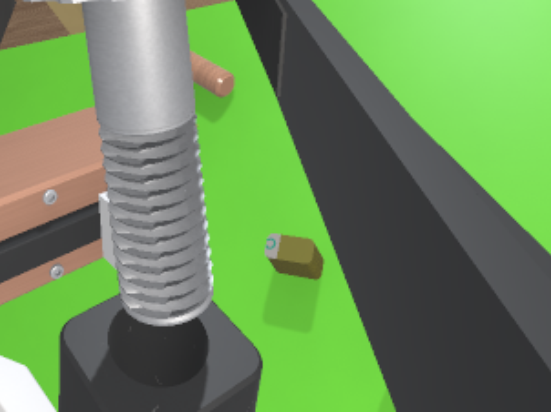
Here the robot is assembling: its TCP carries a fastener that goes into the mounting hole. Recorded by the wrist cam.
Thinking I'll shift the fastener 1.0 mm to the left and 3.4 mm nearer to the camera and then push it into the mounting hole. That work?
No. Tilt the fastener's tail end 10 deg to the right and 9 deg nearer to the camera, pivoting on its tip. Then make that move, and slide it straight in.
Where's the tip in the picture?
(167, 294)
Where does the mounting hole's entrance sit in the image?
(158, 339)
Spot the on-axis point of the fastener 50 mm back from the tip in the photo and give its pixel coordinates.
(140, 65)
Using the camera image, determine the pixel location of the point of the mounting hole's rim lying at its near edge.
(153, 386)
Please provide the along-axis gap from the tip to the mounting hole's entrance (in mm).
8.9 mm
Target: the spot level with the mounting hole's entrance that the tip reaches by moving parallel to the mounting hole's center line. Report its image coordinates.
(164, 325)
